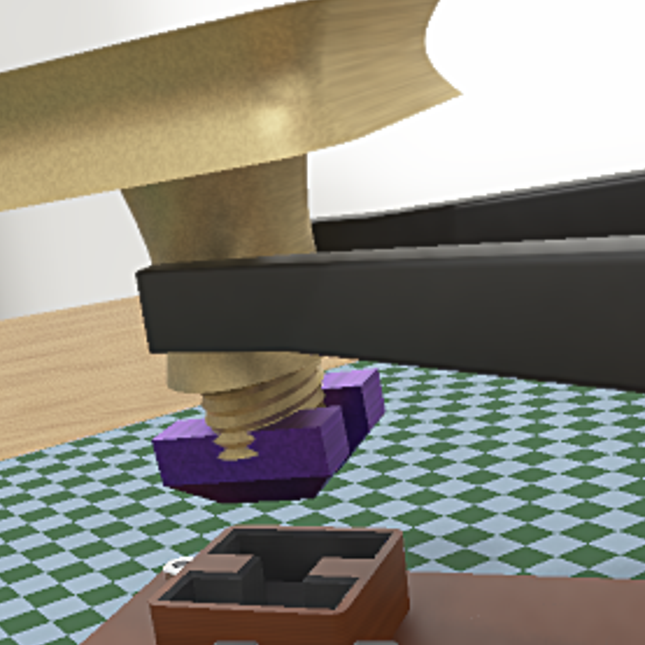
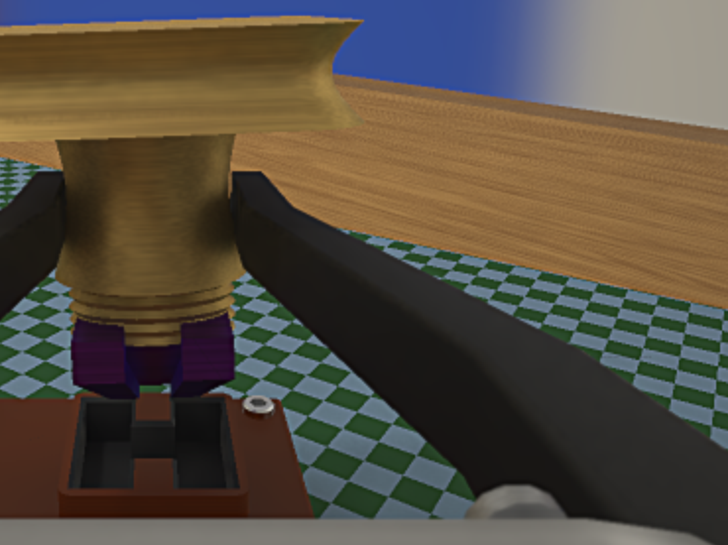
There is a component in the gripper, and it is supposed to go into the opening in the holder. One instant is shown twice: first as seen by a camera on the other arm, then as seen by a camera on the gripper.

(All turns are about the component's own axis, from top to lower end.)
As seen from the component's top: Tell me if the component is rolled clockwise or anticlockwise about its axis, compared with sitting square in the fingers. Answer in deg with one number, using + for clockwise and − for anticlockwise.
0
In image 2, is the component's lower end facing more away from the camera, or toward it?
away
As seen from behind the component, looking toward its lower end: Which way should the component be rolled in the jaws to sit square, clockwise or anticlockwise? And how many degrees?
0°
